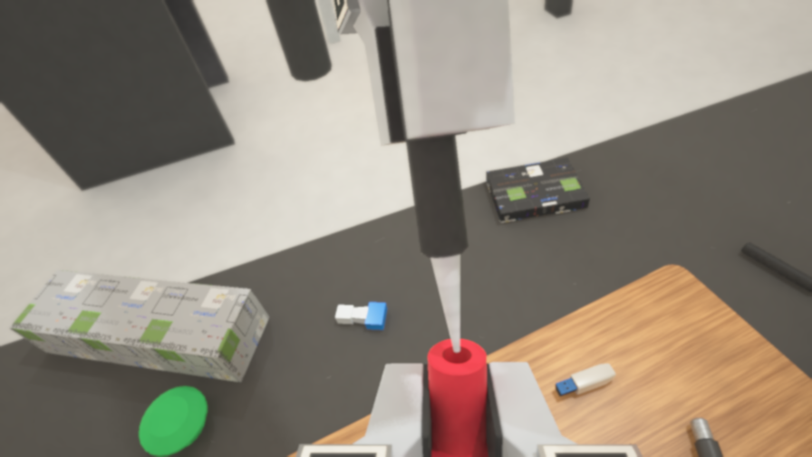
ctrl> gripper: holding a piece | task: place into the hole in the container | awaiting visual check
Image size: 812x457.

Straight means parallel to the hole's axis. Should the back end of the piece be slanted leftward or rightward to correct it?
It should be slanted rightward.
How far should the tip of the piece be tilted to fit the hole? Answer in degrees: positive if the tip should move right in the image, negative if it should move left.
-6°
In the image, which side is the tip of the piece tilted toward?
Right
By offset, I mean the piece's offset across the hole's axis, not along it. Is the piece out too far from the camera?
No
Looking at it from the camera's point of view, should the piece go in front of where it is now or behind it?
behind
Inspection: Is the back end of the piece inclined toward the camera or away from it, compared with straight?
The back end is inclined 11° away from the camera.
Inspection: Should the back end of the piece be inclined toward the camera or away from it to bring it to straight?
The back end should be inclined 11° toward the camera.
